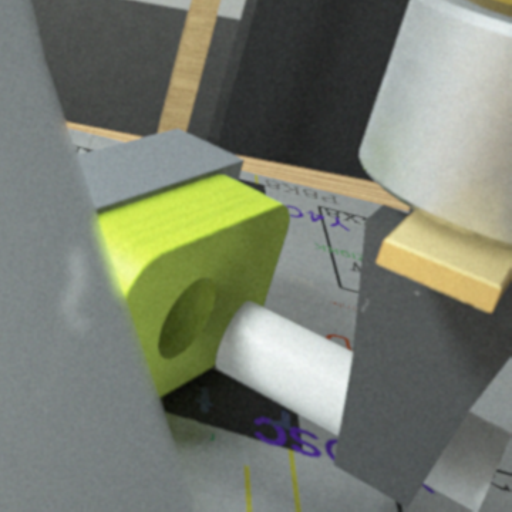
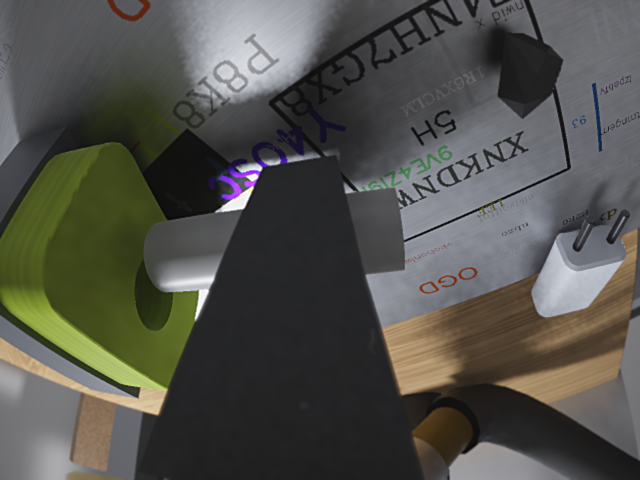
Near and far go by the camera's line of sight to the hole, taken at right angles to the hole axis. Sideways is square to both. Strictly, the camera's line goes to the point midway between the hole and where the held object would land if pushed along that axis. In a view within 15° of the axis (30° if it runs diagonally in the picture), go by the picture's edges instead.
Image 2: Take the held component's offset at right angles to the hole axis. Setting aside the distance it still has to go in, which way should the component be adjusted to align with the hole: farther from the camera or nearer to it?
Farther
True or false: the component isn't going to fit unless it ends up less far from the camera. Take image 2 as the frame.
False
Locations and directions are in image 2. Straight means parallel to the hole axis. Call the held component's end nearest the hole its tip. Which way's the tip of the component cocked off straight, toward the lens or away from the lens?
Away
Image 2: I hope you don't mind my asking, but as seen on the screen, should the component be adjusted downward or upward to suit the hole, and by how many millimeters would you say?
Downward, 11.0 mm
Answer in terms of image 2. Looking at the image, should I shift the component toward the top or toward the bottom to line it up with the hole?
Shift it toward the bottom of the image.
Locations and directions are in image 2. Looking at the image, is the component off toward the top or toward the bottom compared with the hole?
It's off toward the top of the image.
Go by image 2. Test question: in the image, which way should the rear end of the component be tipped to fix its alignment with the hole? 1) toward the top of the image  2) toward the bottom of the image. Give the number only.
2
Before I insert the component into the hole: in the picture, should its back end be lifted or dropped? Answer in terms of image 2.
Dropped
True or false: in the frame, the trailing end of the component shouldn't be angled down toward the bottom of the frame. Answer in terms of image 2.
False
